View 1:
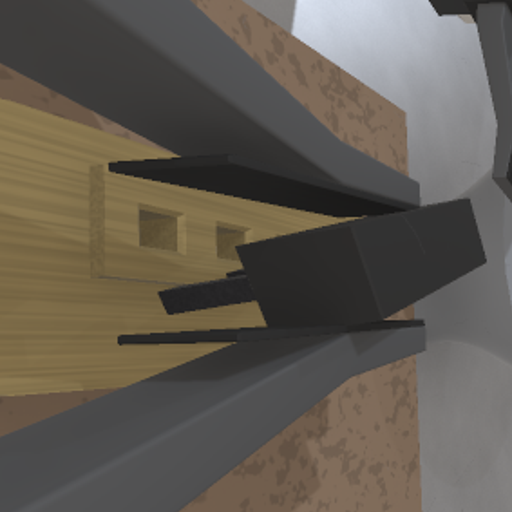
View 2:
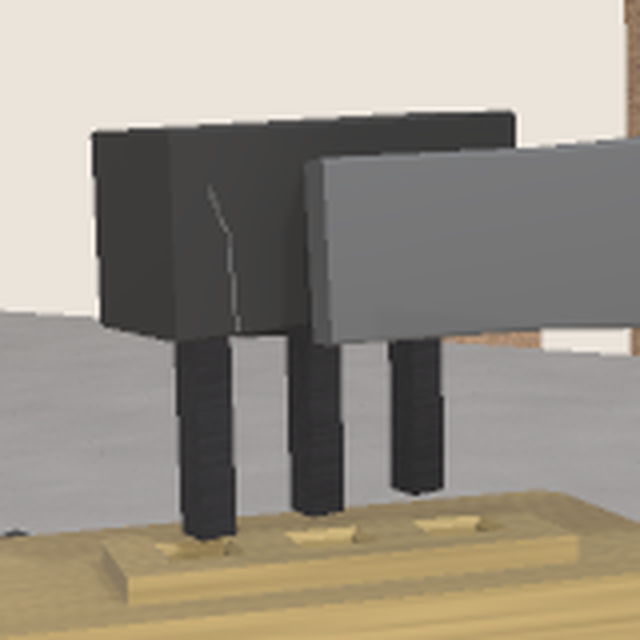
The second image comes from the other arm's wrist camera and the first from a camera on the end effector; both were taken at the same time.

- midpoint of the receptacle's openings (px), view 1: x=235, y=244
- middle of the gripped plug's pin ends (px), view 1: x=238, y=280
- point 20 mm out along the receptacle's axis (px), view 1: x=341, y=234
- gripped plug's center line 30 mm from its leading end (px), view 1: x=401, y=253
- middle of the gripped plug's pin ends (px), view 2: x=317, y=510
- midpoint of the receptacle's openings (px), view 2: x=331, y=537
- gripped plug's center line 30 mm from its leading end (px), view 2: x=310, y=187
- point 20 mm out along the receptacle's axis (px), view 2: x=322, y=313
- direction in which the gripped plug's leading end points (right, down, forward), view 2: [0.04, 0.98, 0.20]
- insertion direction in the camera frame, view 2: [0.05, 0.99, 0.13]
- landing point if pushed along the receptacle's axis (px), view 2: x=317, y=522
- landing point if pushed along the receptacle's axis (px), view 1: x=232, y=281
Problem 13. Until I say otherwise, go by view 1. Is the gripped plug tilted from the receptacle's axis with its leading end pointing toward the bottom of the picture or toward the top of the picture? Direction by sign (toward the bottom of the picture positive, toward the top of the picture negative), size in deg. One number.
4.1
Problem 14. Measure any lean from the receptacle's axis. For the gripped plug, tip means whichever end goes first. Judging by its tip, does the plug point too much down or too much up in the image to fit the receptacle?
down
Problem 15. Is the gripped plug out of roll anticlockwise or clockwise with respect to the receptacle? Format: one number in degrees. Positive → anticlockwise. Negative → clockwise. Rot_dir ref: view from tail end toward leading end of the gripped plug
20.3
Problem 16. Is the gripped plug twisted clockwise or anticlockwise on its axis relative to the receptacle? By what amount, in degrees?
anticlockwise, 20.3 degrees
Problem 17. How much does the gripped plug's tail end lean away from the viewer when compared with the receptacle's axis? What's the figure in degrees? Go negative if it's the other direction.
1.0
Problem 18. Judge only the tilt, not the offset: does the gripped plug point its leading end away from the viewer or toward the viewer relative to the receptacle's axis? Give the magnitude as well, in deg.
toward, 1.0 degrees
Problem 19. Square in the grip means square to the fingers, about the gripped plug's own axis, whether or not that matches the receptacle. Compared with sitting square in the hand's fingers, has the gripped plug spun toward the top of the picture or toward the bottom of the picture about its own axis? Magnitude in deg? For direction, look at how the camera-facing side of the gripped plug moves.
down, 16.1 degrees
